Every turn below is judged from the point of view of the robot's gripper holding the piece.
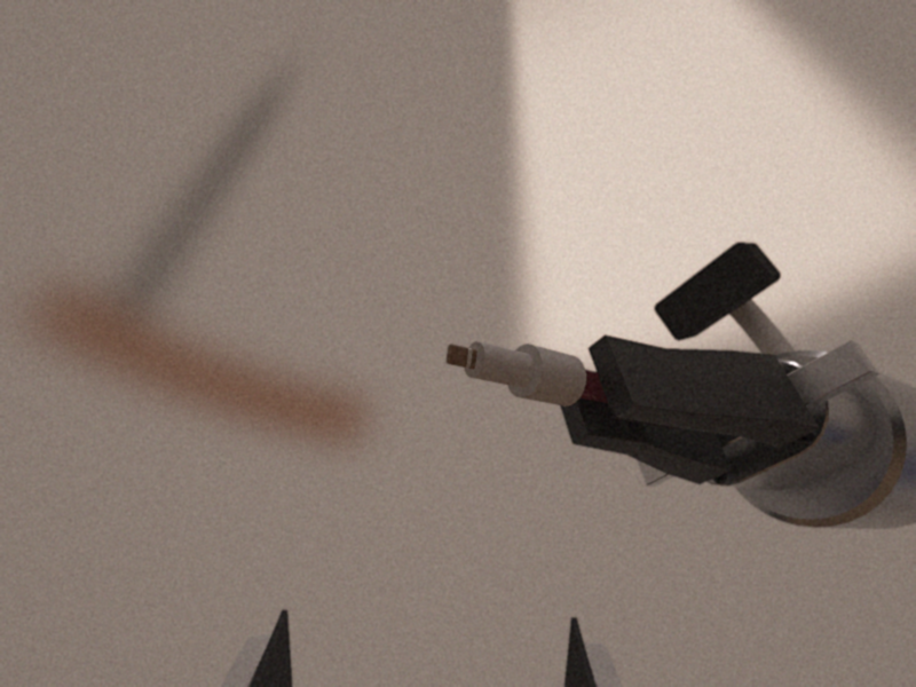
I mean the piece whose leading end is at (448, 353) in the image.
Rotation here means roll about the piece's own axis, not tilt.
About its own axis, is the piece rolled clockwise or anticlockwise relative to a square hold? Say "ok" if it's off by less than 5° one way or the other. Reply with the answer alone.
Anticlockwise
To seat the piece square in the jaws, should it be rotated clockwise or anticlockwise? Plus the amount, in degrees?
Clockwise, 31°
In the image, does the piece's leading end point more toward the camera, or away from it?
Toward
